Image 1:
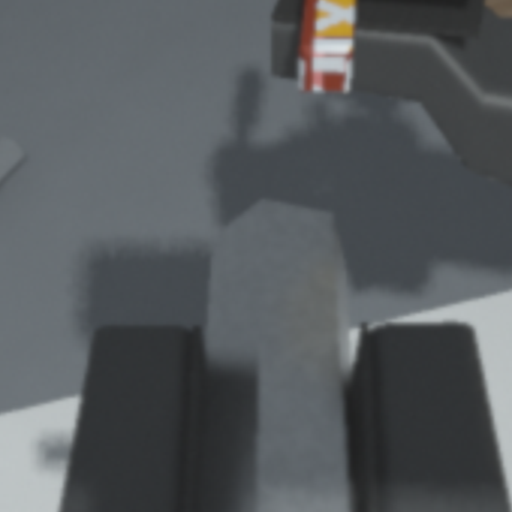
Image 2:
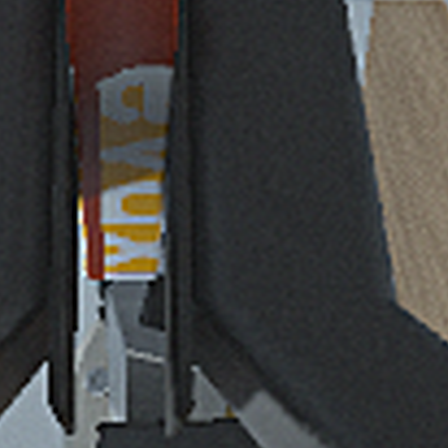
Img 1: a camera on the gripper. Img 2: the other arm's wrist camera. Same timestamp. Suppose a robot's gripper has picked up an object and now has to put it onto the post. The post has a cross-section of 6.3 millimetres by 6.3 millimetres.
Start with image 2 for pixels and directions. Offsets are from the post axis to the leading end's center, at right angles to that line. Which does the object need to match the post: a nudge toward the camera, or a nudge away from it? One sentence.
It needs a nudge toward the camera.

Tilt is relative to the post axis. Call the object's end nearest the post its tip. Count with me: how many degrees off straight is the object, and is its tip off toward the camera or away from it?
5 degrees, away from the camera.

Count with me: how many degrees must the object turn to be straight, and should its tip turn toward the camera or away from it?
5 degrees, toward the camera.

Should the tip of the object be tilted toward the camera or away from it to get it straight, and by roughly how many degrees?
Toward the camera, 5°

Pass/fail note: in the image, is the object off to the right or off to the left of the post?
Off to the right

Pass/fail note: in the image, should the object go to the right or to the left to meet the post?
To the left

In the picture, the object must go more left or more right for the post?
More left
